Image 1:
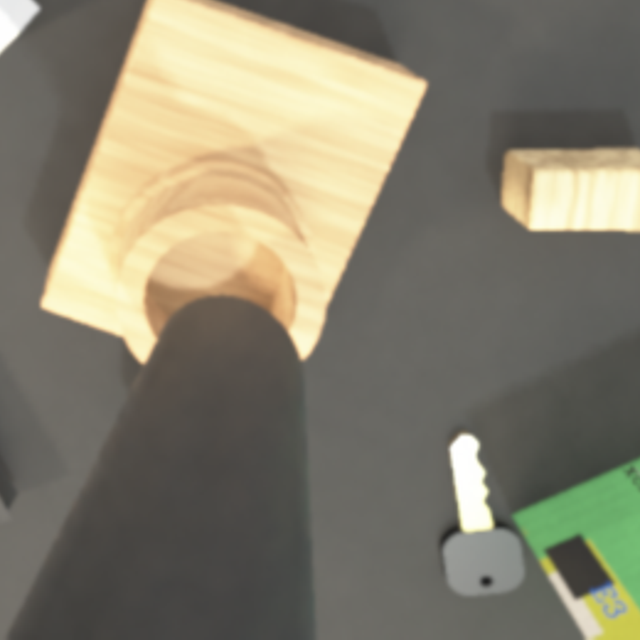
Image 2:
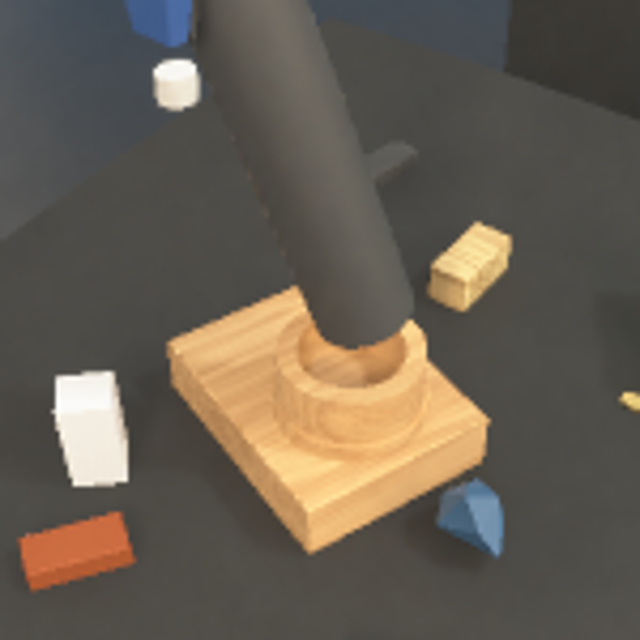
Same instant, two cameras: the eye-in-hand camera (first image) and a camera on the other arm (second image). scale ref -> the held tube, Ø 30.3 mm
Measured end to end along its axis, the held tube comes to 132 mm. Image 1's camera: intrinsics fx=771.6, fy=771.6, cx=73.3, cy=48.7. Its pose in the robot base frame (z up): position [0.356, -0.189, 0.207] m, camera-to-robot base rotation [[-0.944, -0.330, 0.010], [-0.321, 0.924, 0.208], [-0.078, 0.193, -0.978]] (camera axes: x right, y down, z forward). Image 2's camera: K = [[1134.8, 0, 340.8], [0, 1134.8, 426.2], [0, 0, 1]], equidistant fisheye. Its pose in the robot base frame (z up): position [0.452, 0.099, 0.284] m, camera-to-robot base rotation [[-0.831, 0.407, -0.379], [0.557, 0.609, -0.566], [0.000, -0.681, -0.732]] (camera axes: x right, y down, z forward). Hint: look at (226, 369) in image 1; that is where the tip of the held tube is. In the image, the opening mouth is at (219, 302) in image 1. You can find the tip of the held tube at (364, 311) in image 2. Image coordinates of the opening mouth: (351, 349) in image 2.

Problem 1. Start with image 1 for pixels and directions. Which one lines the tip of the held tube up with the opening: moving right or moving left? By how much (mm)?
Right, 1.3 mm
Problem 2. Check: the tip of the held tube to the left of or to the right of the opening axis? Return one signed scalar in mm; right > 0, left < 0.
-1.3
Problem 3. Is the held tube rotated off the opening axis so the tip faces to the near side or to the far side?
Far side
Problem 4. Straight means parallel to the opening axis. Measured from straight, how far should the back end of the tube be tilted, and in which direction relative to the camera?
14.9°, away from the camera
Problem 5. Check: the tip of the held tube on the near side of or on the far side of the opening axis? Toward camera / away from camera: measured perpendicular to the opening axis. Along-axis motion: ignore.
Far side
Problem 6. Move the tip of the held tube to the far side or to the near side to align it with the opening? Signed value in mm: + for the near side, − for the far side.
4.7
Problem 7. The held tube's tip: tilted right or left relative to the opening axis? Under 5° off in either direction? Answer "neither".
Right
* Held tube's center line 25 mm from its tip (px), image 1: (215, 423)
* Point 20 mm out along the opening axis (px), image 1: (230, 353)
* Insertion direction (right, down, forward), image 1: [0.08, -0.19, 0.98]
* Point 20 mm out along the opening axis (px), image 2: (352, 299)
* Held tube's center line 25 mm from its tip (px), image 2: (340, 249)
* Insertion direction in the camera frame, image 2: [0.00, 0.68, 0.73]
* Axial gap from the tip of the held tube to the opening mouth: 18.1 mm
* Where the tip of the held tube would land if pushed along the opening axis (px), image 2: (363, 356)
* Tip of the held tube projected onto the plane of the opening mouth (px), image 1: (217, 322)
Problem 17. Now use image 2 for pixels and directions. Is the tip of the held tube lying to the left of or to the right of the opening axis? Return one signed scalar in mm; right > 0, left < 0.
3.8
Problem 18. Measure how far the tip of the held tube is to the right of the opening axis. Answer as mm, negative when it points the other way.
3.8
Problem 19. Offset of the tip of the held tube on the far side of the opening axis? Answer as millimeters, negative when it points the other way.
-3.1
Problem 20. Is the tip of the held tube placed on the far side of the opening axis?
No
